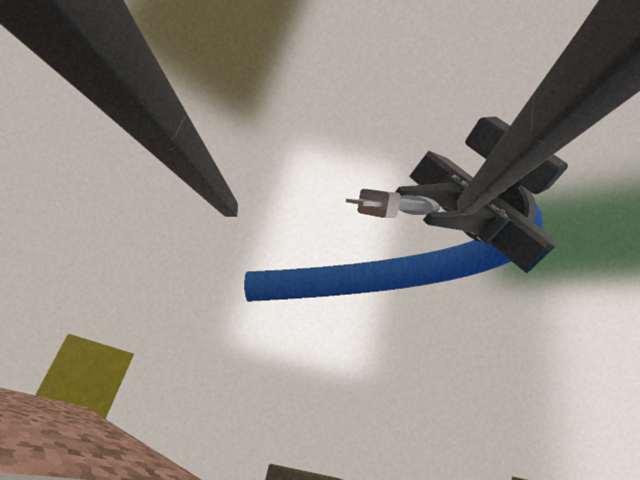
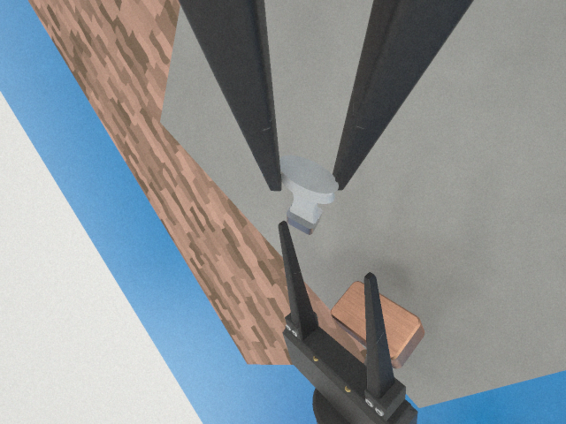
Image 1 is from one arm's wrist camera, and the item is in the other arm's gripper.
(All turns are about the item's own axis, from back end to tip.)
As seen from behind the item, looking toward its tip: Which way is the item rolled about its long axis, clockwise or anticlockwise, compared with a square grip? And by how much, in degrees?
30 degrees clockwise
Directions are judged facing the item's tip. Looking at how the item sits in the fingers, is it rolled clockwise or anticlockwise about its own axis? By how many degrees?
30 degrees anticlockwise
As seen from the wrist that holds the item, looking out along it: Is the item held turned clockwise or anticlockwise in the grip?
Clockwise
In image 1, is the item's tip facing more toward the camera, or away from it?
Toward
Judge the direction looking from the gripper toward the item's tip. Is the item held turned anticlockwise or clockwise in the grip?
Clockwise
